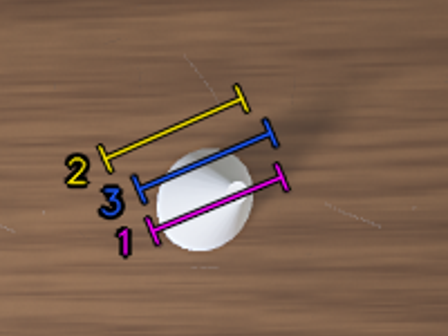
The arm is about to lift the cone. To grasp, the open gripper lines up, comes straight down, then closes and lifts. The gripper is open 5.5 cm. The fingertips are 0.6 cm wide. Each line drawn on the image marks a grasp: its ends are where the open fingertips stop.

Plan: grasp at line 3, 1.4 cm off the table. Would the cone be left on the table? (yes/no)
yes
